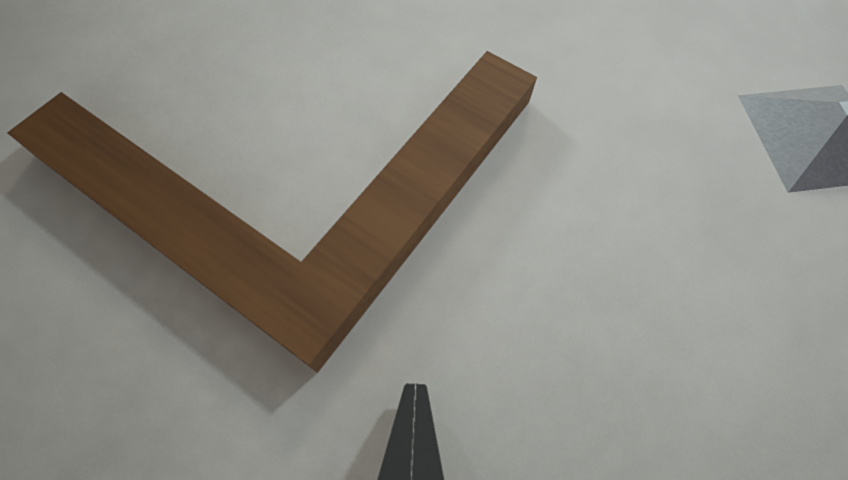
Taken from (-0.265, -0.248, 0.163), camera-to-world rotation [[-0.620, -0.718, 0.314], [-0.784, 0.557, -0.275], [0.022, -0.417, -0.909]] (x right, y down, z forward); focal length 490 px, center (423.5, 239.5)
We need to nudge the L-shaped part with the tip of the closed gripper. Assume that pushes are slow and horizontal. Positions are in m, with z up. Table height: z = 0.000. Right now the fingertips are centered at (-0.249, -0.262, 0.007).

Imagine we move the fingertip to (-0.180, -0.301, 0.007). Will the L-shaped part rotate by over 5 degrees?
Yes

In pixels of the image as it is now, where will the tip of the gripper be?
(384, 173)

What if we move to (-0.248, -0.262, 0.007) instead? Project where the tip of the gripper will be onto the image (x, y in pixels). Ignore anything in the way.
(412, 385)
